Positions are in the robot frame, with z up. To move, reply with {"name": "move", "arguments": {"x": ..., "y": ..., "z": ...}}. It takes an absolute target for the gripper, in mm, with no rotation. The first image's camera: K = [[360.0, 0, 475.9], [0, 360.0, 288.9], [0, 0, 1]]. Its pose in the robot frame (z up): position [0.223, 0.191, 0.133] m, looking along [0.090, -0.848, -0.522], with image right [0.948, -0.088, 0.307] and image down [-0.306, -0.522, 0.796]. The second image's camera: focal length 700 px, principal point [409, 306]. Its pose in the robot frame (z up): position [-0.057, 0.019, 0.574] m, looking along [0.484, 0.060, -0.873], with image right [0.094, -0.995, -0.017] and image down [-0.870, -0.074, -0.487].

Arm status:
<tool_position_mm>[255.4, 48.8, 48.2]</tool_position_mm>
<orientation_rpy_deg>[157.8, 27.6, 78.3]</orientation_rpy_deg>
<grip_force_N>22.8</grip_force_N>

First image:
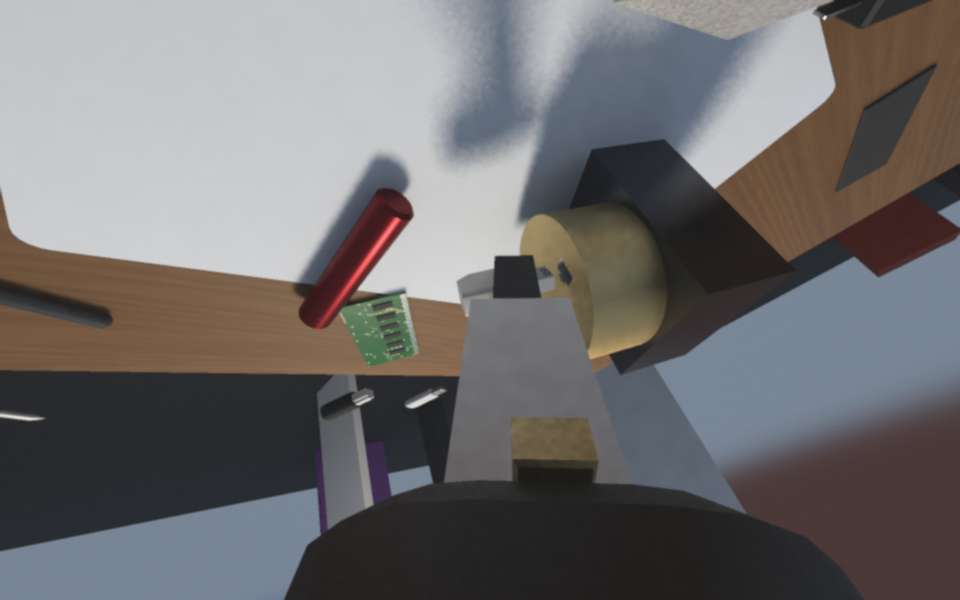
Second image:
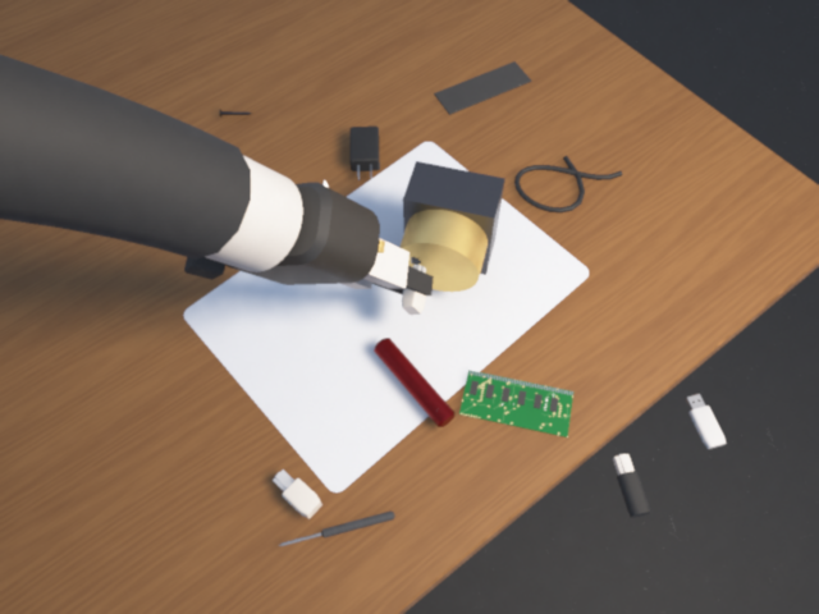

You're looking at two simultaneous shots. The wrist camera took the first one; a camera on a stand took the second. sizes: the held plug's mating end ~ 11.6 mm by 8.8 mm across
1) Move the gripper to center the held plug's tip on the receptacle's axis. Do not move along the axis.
{"name": "move", "arguments": {"x": 256.3, "y": 54.3, "z": 50.7}}

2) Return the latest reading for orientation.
[157.8, 27.6, 78.3]

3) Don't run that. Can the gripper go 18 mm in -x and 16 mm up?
{"name": "move", "arguments": {"x": 237.4, "y": 48.8, "z": 64.2}}
